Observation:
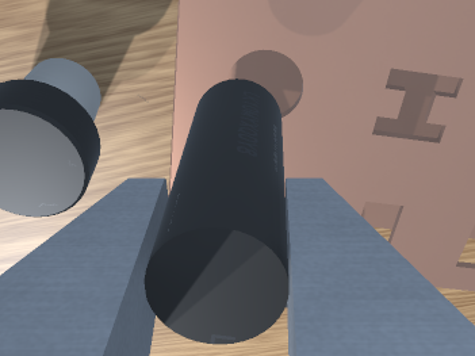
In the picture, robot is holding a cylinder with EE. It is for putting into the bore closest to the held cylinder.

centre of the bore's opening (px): (264, 87)
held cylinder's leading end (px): (238, 121)
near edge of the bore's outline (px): (267, 49)
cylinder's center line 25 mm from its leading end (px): (232, 168)
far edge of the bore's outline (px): (263, 121)
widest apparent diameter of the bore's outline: 77 px
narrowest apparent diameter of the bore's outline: 71 px
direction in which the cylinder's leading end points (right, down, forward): [0.00, -0.52, 0.86]
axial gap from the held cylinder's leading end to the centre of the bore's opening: 24.4 mm
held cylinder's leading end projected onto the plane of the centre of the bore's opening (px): (242, 76)

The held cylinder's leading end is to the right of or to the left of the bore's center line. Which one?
left

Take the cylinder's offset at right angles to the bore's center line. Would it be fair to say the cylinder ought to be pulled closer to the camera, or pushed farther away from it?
pushed

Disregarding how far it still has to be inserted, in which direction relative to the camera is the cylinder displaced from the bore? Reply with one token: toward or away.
toward

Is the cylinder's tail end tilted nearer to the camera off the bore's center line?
yes

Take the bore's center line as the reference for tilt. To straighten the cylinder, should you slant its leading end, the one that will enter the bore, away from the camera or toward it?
toward
